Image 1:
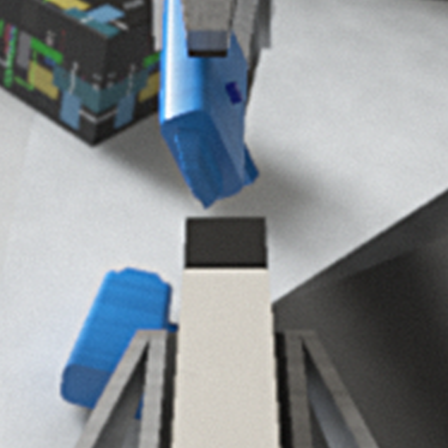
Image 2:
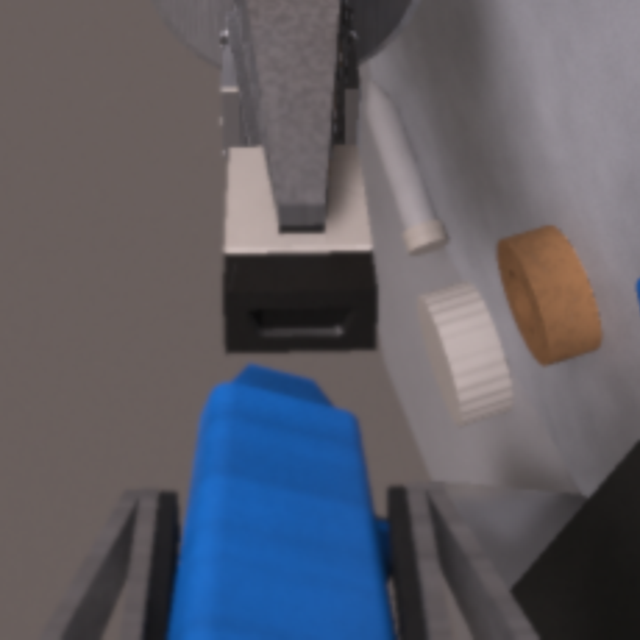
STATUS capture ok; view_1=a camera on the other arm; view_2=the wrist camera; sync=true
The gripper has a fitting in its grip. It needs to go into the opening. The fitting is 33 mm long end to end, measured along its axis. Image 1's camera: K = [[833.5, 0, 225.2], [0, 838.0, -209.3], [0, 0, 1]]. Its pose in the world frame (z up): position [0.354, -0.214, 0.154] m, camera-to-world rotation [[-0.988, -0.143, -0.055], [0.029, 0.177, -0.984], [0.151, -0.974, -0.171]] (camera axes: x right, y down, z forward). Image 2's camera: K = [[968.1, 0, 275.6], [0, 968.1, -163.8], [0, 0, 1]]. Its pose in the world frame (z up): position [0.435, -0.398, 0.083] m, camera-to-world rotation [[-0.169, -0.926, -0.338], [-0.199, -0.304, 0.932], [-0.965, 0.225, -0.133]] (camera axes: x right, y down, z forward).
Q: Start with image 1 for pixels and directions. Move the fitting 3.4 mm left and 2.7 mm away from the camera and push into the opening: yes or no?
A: No. That move goes the wrong way. Turn the fitting 21° counterclockwise, as seen from its rear end. Move the fitting 3.4 mm right and 2.7 mm away from the camera. Then slide it straight in.
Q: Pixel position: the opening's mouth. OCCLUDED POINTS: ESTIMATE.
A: (225, 273)
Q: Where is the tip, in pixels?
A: (201, 188)
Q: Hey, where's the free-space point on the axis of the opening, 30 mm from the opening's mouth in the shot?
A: (225, 103)
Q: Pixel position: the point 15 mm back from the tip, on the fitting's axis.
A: (203, 108)
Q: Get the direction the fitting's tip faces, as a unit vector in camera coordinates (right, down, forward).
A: [0.00, 0.36, -0.93]
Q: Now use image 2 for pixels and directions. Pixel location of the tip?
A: (279, 377)
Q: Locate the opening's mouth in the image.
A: (300, 322)
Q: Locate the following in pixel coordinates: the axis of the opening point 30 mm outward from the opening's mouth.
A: (312, 582)
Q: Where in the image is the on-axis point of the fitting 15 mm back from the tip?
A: (281, 512)
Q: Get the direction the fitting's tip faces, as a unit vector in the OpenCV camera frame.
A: [-0.01, -0.34, 0.94]
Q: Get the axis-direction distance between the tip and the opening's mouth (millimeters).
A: 10.7
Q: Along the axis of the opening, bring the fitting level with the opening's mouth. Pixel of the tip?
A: (277, 301)
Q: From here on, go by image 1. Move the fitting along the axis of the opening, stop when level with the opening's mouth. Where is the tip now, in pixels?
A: (198, 257)
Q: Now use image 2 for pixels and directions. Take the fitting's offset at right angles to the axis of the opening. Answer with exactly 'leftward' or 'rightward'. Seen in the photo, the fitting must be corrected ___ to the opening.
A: rightward
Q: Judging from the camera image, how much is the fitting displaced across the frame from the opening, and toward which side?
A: 2.7 mm toward the left
